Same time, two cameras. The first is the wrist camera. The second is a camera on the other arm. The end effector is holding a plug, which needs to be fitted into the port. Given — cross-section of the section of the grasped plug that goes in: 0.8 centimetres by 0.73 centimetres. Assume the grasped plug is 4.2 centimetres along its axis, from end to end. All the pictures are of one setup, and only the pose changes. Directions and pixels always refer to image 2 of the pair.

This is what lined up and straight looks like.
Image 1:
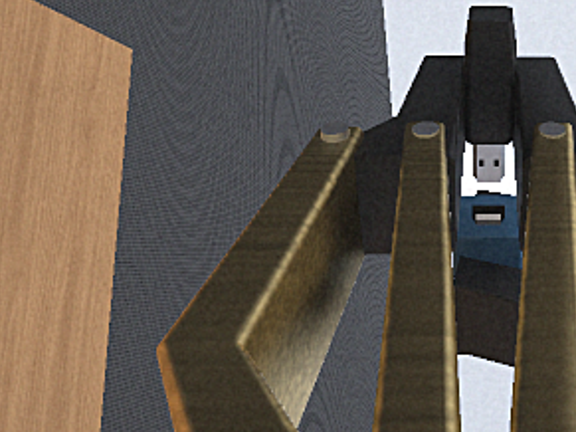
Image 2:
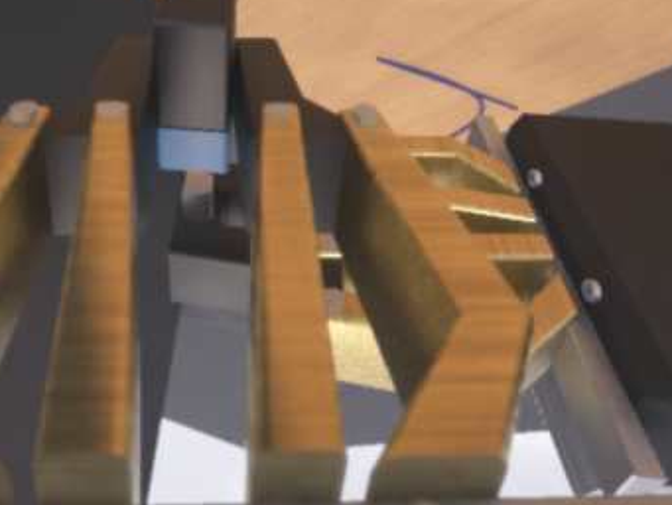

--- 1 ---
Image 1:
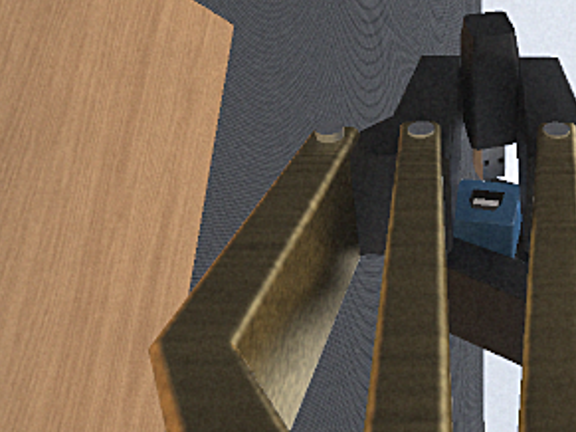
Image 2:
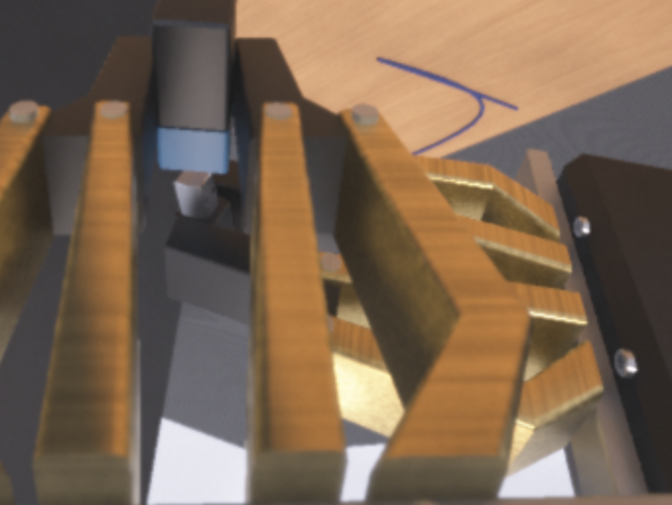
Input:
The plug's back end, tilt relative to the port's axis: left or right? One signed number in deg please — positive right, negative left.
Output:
9
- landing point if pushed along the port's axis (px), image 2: (193, 149)

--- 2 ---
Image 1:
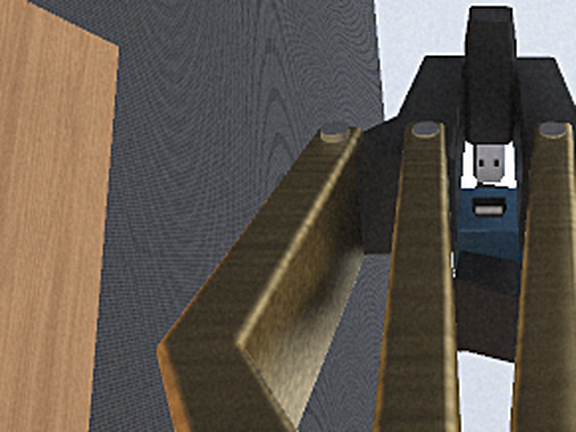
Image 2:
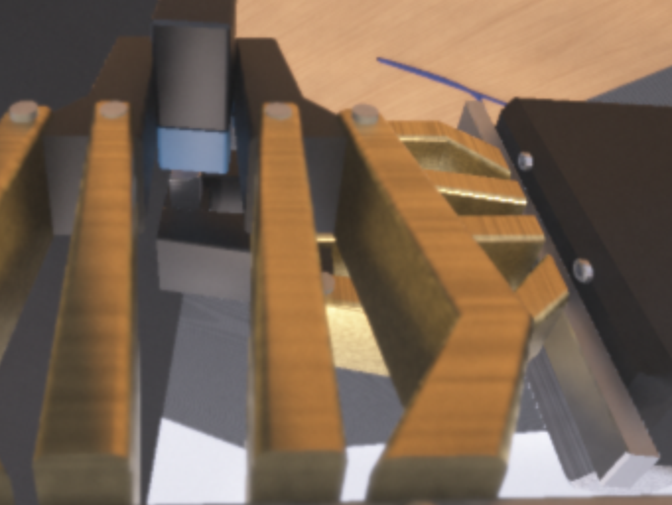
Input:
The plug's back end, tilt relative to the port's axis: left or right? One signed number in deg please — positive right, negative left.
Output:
0
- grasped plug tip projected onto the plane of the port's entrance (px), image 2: (185, 145)
